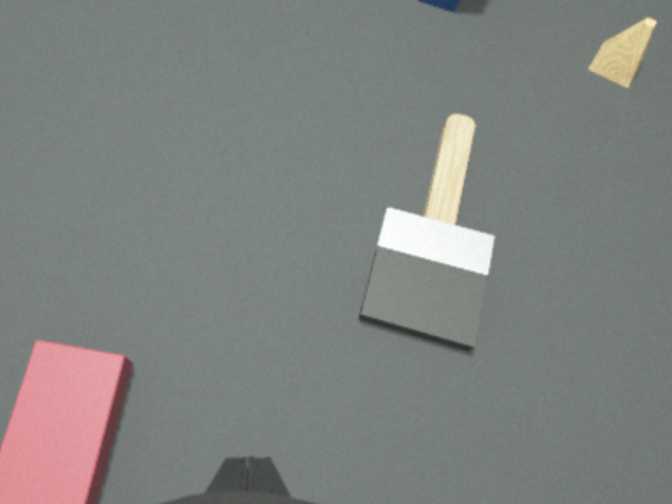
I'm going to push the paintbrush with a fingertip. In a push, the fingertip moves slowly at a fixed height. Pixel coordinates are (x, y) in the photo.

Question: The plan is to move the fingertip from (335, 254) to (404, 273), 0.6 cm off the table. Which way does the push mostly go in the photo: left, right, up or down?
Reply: right

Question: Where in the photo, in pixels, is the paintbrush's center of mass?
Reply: (433, 243)

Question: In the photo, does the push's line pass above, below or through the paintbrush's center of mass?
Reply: Below it

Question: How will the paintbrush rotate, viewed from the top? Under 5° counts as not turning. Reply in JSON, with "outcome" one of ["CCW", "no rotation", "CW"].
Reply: {"outcome": "CCW"}
